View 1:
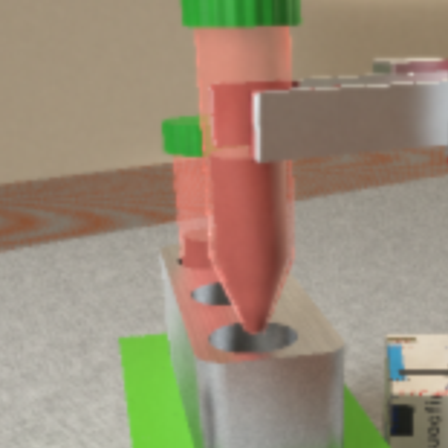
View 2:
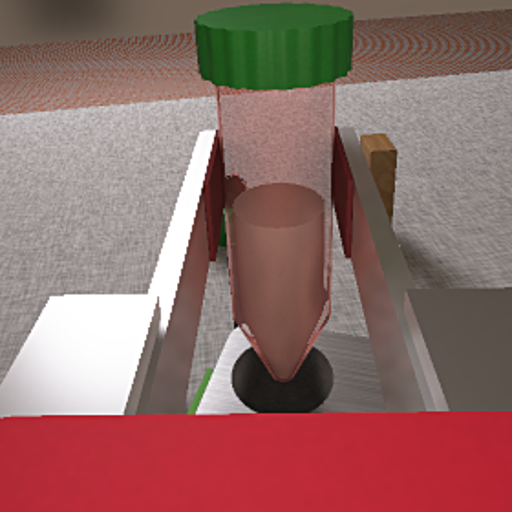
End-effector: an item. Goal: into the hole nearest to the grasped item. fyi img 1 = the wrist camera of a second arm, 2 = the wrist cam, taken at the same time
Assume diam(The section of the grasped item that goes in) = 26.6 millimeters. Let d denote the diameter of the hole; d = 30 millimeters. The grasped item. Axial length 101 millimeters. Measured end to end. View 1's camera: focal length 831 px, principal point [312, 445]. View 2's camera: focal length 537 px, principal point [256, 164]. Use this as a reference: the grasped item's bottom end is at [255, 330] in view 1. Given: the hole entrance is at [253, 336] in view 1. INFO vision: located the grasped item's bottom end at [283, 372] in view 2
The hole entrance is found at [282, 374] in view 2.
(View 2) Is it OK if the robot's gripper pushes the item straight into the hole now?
Yes. It's lined up and straight, so push it straight in.
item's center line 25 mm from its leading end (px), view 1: [252, 255]
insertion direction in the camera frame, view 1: [0.01, 0.88, 0.47]
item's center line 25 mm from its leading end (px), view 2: [281, 304]
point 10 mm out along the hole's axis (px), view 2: [281, 348]
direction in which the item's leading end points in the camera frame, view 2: [0.04, 0.91, 0.42]
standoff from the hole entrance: 1.9 mm
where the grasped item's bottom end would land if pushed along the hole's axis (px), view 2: [283, 377]
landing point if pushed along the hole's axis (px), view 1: [255, 335]
